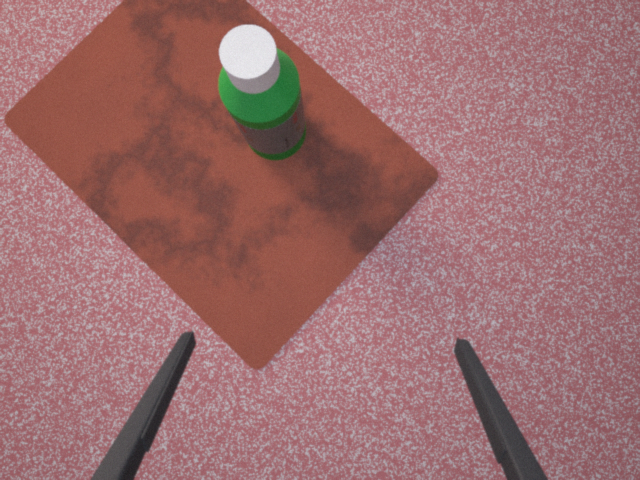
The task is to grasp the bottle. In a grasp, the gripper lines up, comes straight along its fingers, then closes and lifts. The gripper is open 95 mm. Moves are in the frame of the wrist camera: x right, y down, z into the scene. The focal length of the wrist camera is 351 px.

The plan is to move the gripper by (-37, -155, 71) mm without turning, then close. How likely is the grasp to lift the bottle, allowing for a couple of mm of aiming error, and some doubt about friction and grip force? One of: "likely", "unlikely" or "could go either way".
could go either way

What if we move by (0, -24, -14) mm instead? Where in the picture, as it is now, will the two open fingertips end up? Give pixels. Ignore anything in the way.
(179, 275) and (472, 282)

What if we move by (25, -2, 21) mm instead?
(271, 319) and (495, 325)

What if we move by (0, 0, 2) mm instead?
(197, 335) and (453, 342)

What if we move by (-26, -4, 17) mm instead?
(148, 316) and (376, 322)
